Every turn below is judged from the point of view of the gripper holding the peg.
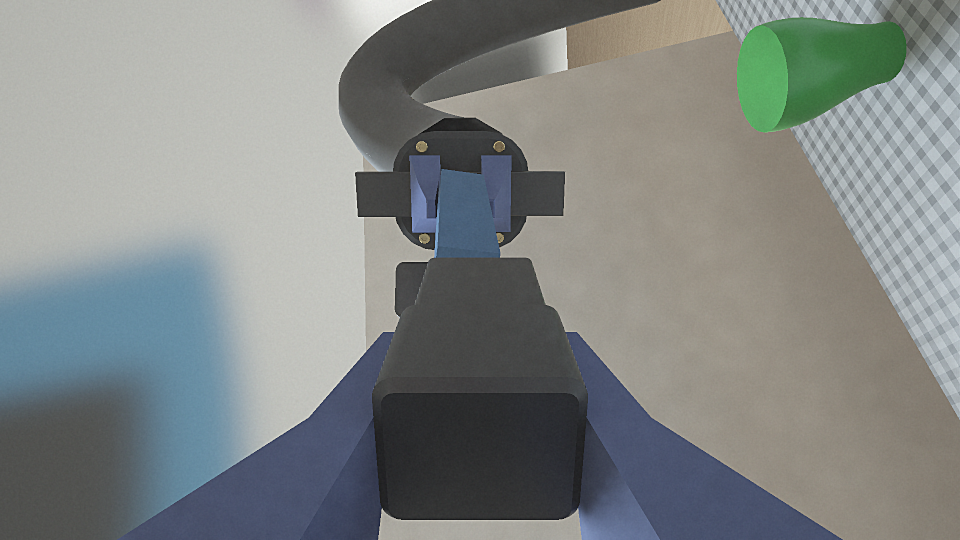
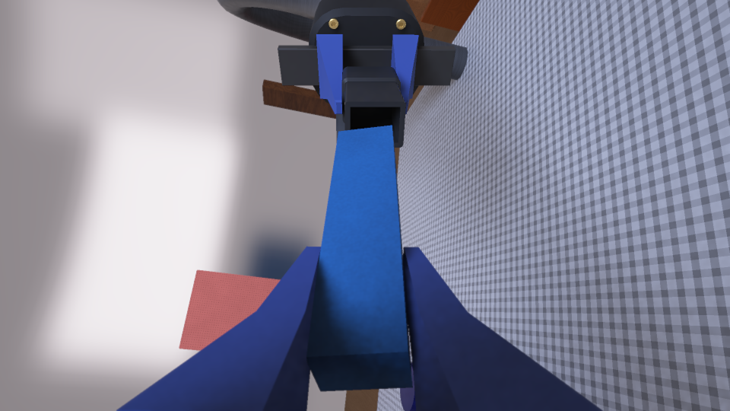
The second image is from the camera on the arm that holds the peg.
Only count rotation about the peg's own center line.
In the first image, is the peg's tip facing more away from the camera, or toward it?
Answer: toward
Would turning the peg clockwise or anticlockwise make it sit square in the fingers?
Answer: clockwise
